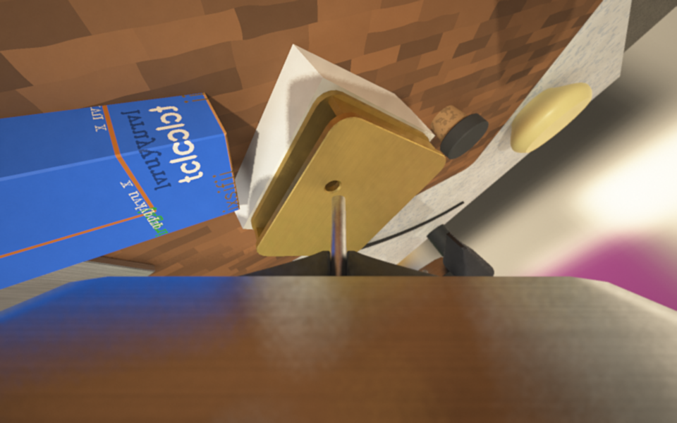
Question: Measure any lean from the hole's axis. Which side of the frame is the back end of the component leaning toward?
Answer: Left
